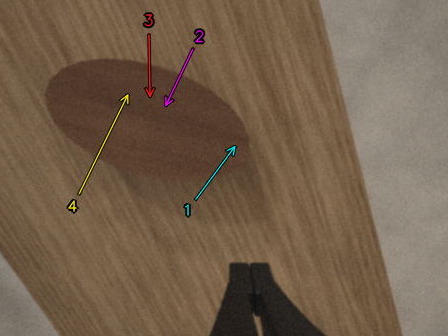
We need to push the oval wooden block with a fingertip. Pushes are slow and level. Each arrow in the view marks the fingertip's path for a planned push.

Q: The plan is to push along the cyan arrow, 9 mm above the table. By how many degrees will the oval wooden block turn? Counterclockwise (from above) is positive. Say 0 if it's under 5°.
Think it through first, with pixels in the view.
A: The push goes from (195, 199) to (234, 146).
In the view, it goes mostly up.
The center of mass is at (155, 123).
The push's line passes right of the center of mass.
Pushing up, right of the center of mass, turns it counterclockwise.
Answer: 20
